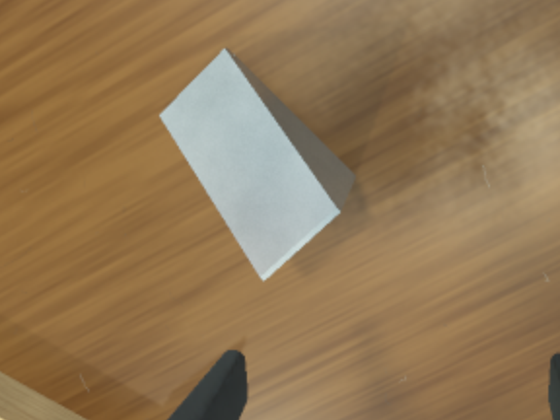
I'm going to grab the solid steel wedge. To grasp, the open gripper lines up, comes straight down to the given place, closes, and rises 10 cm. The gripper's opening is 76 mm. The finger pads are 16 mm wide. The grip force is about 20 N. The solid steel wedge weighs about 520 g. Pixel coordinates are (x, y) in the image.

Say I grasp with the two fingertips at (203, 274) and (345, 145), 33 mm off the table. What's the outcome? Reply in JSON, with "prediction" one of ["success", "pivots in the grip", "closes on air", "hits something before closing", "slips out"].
{"prediction": "success"}
